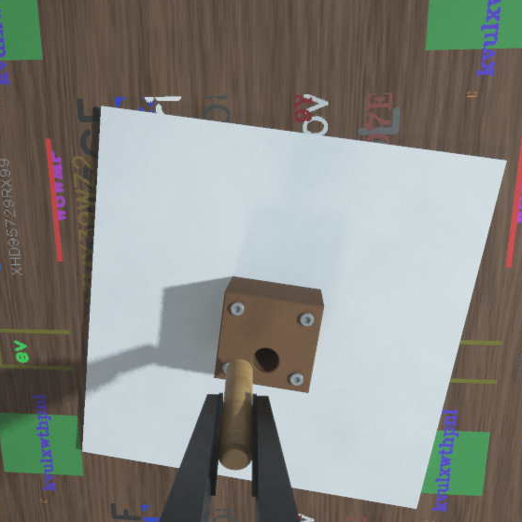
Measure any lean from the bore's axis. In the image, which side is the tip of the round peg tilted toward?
Left
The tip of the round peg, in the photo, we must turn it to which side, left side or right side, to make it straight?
right
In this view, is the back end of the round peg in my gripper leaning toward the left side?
No
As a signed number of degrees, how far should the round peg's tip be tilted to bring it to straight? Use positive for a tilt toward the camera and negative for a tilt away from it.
-7°
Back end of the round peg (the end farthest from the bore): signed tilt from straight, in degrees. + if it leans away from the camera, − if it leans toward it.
7°
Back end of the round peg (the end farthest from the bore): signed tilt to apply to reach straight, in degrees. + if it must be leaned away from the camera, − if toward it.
-7°
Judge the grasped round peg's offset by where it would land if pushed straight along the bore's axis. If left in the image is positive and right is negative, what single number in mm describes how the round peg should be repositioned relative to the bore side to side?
-8.7 mm
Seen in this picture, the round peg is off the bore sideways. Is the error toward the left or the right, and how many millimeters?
Toward the left, 8.7 mm
